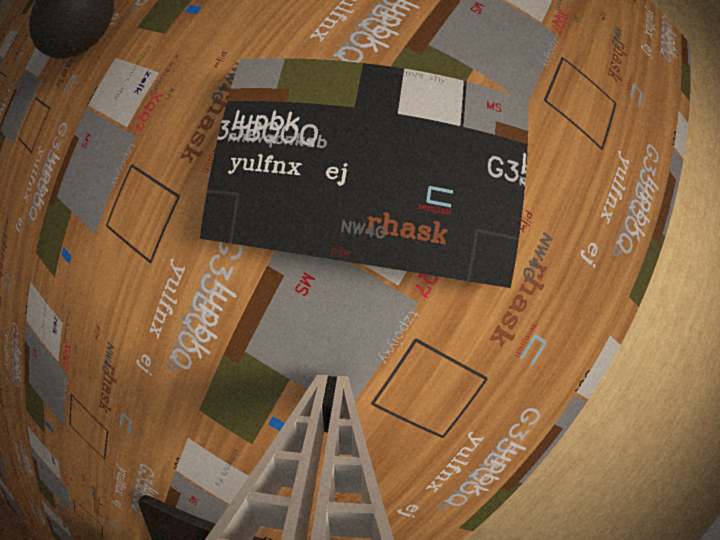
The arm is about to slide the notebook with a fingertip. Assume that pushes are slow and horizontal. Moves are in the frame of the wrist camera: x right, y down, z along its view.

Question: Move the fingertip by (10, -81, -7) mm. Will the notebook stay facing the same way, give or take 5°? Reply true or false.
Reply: true

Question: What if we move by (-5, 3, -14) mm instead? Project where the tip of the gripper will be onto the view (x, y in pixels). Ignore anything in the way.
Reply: (317, 410)

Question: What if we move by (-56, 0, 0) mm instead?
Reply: (213, 381)
